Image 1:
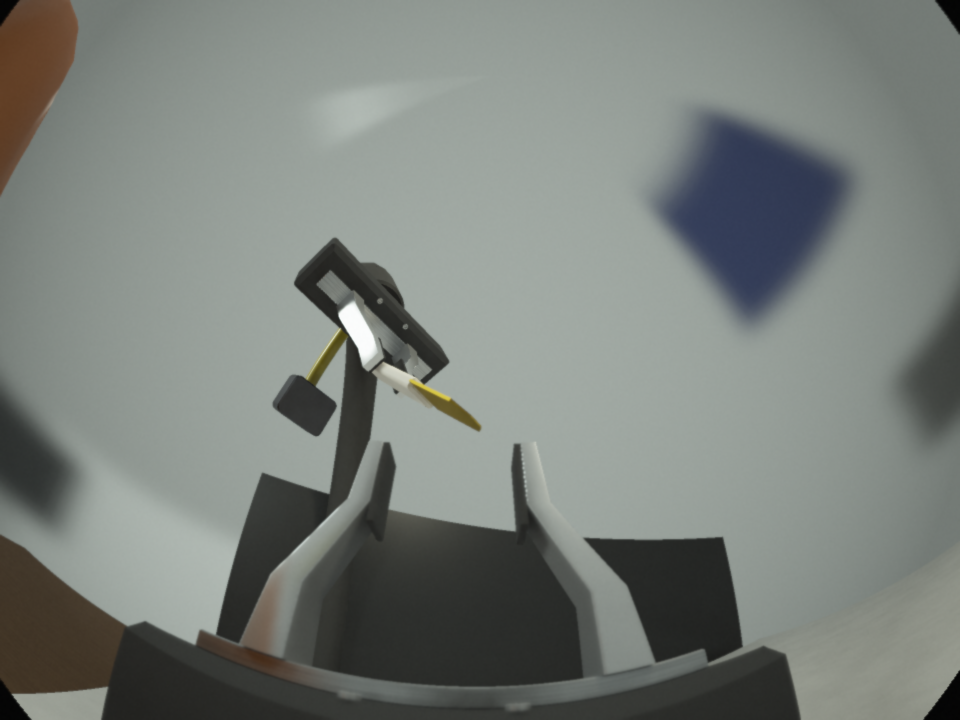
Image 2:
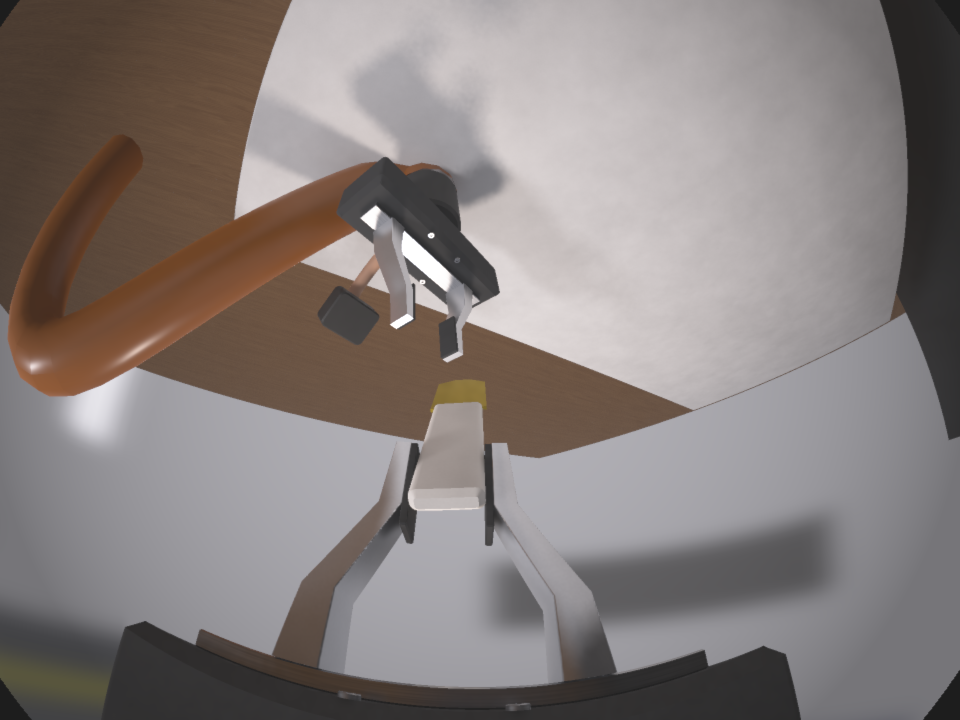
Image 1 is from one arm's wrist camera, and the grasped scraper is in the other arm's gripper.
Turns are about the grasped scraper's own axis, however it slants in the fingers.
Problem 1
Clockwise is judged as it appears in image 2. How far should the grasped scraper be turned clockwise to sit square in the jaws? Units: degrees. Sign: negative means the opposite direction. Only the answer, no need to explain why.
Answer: 4
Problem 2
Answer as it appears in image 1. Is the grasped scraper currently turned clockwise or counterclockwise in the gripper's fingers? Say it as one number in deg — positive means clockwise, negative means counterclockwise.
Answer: 4
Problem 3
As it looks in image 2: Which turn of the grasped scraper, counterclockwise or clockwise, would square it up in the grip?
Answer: clockwise
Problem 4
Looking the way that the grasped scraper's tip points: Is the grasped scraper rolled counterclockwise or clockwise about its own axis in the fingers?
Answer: counterclockwise
